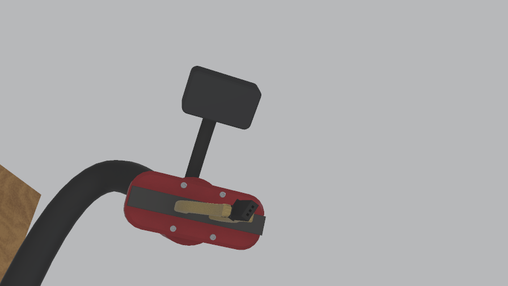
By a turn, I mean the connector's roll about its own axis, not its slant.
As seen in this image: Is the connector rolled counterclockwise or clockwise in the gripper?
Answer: clockwise

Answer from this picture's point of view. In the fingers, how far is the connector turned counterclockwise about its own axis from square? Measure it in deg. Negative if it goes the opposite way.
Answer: -22

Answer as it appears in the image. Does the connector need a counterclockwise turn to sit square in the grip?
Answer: yes
